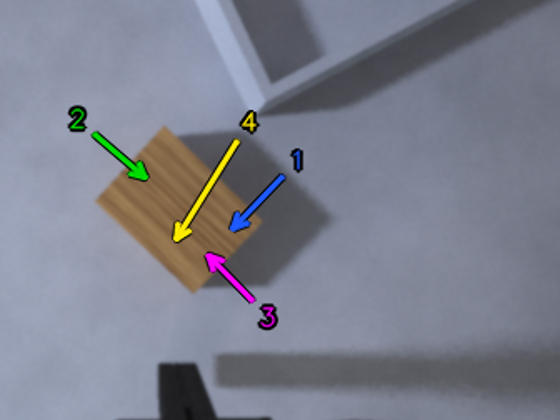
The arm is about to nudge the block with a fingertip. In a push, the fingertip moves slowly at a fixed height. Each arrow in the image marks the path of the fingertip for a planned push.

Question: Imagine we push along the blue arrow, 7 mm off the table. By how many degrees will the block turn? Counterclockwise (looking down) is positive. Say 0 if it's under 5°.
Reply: -25
